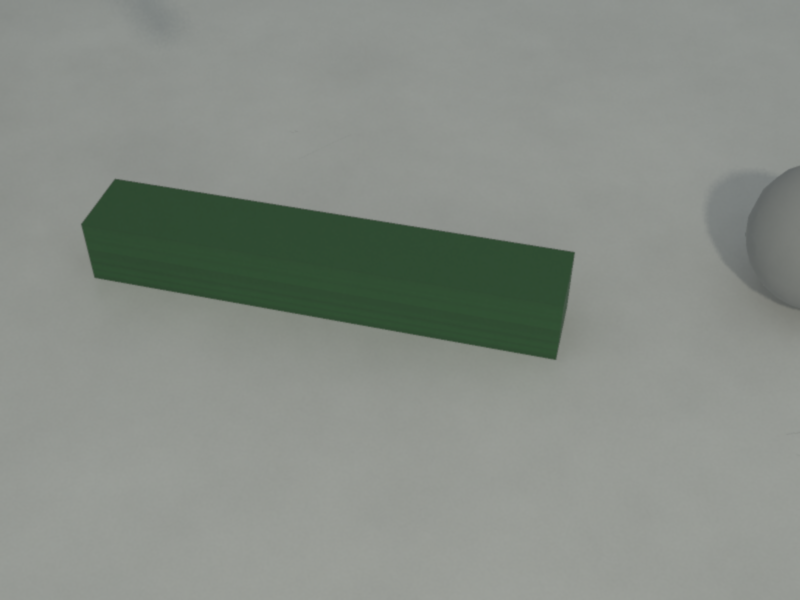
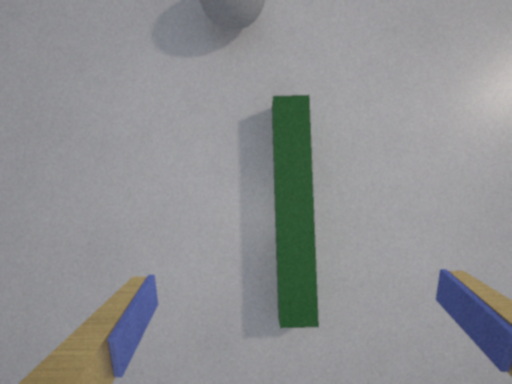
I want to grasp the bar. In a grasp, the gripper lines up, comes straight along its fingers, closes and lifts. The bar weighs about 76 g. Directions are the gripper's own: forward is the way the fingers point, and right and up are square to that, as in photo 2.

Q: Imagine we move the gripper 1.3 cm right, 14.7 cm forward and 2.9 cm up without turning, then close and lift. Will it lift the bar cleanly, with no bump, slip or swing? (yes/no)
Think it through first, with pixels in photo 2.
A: Open fingertips: (234, 135) and (347, 133)
Their height above the table: 1.0 cm
Way in: clear.
The fingers overlap it by 1.5 cm from their tips.
Width at the pads: 2.4 cm
Once gripped, the pads press on it head-on.
Weight: about 76 g
Center of mass: (293, 208)
The pads can hold that.
Answer: yes

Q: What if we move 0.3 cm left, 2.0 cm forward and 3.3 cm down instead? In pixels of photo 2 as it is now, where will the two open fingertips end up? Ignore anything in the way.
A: (174, 336) and (388, 332)

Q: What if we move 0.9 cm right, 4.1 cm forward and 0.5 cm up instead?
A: (208, 220) and (405, 216)

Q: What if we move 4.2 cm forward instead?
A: (187, 232) and (381, 228)

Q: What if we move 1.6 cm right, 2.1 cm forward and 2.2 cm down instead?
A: (223, 308) and (441, 304)

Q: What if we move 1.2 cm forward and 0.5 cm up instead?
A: (166, 253) and (418, 248)

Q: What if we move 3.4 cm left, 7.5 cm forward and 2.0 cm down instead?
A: (140, 243) and (290, 240)
